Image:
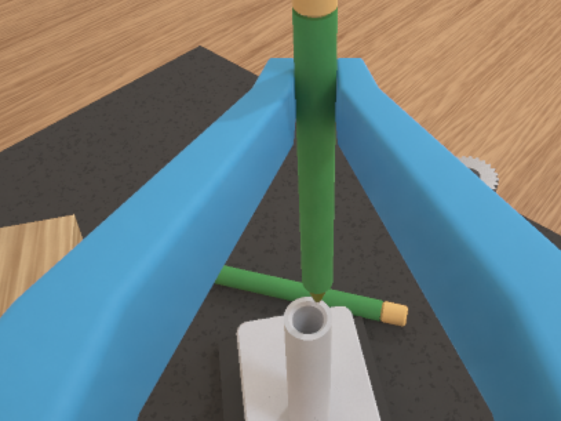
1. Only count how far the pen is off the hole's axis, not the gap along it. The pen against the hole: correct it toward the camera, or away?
toward the camera
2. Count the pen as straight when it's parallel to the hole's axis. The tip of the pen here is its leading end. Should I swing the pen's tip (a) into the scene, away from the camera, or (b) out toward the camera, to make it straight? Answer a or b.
b
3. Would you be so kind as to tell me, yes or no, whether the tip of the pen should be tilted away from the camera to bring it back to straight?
No
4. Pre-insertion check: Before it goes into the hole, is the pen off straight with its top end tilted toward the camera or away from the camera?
Its top end is tilted 2° toward the camera.
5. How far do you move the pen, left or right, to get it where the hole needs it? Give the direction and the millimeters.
3 mm left
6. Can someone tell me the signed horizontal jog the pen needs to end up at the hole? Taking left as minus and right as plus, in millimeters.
-3 mm
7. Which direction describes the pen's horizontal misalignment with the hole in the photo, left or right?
Right
